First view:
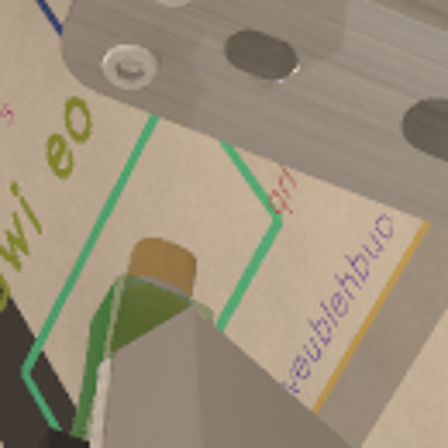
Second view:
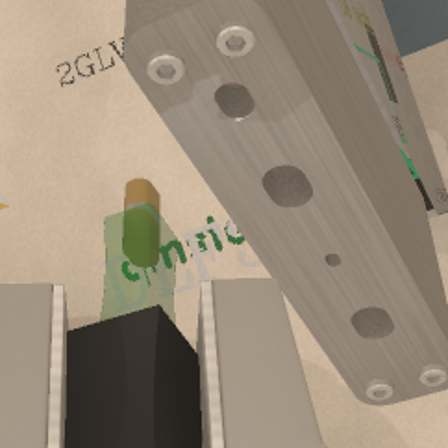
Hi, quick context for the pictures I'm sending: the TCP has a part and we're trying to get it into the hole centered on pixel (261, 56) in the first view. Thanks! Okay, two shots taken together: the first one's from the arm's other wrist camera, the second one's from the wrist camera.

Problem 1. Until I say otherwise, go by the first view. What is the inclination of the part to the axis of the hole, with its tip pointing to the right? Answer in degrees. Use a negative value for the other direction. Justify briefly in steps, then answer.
Tip at (164, 257)
10 mm back along its center line: (141, 372)
If it were straight, that would be at (141, 371)
The difference has a component of 0.3 px to the left
At about 15.52 px/mm, that's 0.3 / 15.52 = 0.0 mm
Its tail end leans asin(0.0 / 10) = 0° that way
Answer: 0

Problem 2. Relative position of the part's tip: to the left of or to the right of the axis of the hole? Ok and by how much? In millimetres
4.1 mm left

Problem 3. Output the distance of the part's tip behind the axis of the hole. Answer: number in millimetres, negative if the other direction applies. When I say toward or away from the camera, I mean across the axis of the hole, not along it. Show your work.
The first view: tip at (164, 257), hole at (261, 56)
The second view: tip at (142, 192), hole at (234, 101)
Let g be the gap along the axis, d the offset away from the first view's camera, and s the offset to the right in the first view
s ≈ -4.1 mm
In the first view it looks 14.2 mm out along the axis: 0.63 g + 0.78 d + 0.02 s = 14.2
In the second view it looks -10.4 mm across the axis (right is positive): -0.8 d + 0.6 s = -10.4
Solving: g = 10.4 mm, d = 9.9 mm
Answer: 9.9

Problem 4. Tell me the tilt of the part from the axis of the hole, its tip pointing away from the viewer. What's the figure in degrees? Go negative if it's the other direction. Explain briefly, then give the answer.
Tip at (164, 257)
10 mm back along its center line: (141, 372)
If it were straight, that would be at (141, 371)
The difference has a component of 0.6 px away from the viewer
At about 11.4 px/mm, that's 0.6 / 11.4 = 0.1 mm
Its tail end leans asin(0.1 / 10) = 1° that way, so its tip points toward the viewer
Answer: -1

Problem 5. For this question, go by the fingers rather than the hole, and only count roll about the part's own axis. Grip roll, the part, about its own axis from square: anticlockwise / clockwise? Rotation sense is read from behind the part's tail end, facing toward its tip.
anticlockwise

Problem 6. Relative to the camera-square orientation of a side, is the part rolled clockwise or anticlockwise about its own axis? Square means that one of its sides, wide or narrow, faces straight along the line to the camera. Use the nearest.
clockwise

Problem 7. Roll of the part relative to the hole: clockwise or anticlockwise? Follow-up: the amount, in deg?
2° clockwise
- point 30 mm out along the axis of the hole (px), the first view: (207, 389)
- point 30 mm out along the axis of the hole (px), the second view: (248, 319)
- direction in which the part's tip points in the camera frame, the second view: [0.01, -0.72, 0.69]
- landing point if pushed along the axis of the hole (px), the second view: (144, 125)
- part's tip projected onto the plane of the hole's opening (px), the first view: (185, 153)

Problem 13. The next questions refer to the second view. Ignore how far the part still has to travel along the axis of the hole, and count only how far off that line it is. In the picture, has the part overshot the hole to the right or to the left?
It has overshot to the left.

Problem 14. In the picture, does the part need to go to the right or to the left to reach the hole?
It needs to go to the right.
